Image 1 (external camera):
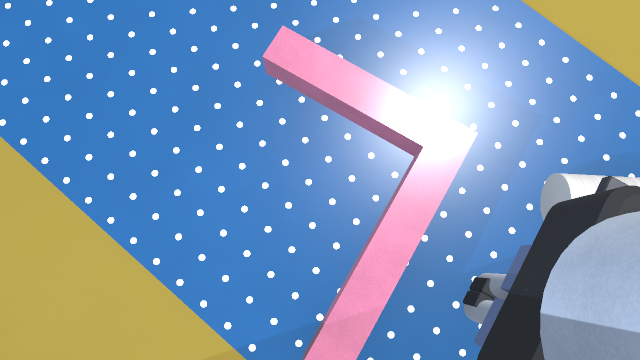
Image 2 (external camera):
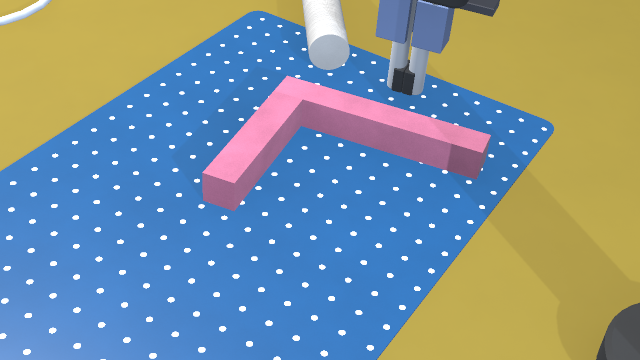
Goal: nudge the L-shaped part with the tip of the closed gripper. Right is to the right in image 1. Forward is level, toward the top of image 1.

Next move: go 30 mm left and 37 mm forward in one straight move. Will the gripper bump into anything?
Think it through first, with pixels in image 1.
Path of the gripper's tip: (482, 297) to (425, 229)
Height above the table: 10 mm to 10 mm
After 42 mm, a finger hits the L-shaped part at (413, 240).
Answer: Yes.
